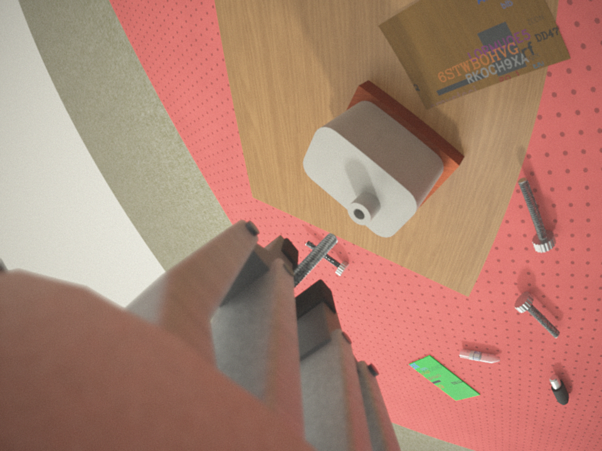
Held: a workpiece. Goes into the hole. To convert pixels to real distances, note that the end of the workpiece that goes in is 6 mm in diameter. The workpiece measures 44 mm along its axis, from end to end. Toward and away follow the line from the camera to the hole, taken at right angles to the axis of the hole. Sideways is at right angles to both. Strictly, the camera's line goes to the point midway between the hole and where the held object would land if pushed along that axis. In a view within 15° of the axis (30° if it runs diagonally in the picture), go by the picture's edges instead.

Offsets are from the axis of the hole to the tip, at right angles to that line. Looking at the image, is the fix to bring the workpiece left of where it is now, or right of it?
The fix is to bring it right.
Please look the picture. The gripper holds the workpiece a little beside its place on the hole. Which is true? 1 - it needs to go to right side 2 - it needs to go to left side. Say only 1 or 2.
1
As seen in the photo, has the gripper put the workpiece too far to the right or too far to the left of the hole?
It has put it too far to the left.
